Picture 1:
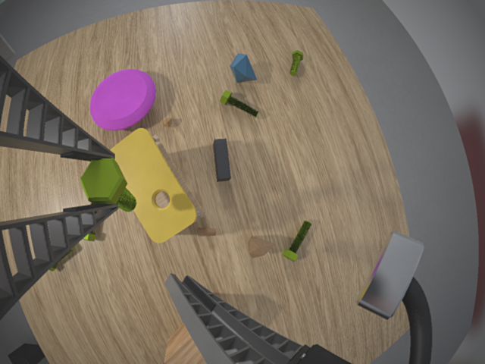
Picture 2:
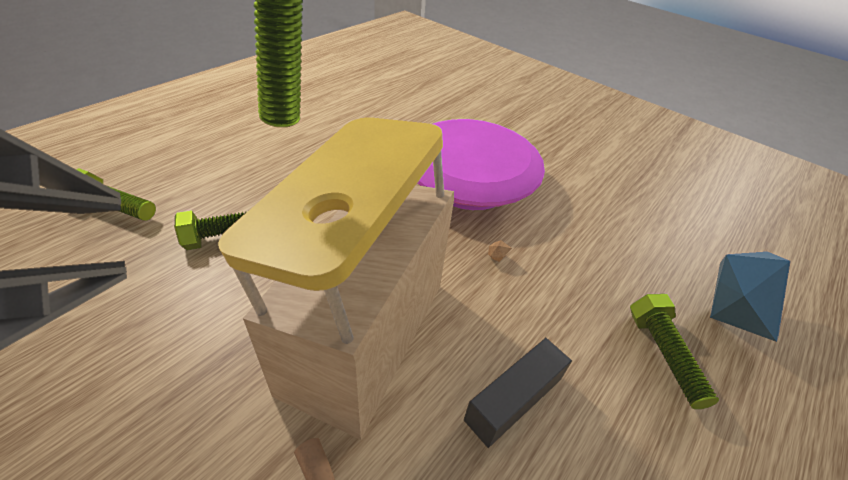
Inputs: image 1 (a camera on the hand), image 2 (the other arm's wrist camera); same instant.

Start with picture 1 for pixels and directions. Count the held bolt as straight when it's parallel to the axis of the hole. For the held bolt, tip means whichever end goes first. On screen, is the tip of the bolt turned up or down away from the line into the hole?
down
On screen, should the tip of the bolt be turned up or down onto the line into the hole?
up
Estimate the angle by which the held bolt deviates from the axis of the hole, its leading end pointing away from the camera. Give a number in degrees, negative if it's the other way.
13
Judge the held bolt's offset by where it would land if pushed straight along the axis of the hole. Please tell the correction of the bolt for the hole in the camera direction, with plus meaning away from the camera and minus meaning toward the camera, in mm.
-20.1 mm
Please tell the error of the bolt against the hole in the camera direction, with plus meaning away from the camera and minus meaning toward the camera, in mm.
+20.1 mm
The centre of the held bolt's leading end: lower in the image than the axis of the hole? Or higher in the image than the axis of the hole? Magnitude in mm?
lower, 1.9 mm
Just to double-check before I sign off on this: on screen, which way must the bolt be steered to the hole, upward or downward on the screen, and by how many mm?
Upward, 1.9 mm
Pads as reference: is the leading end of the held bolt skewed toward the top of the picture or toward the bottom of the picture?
down
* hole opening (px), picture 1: [161, 199]
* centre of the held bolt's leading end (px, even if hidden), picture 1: [128, 203]
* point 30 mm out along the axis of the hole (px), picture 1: [150, 200]
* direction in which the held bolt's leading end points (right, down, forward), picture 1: [-0.27, 0.29, 0.92]
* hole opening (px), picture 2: [327, 207]
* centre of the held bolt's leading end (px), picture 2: [279, 117]
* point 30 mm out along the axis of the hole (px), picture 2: [309, 142]
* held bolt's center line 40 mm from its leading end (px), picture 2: [278, 10]
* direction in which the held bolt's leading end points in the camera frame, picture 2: [-0.21, 0.71, 0.68]
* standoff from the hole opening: 34.3 mm
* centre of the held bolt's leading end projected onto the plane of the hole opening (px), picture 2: [303, 189]
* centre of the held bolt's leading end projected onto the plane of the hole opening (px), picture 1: [143, 202]
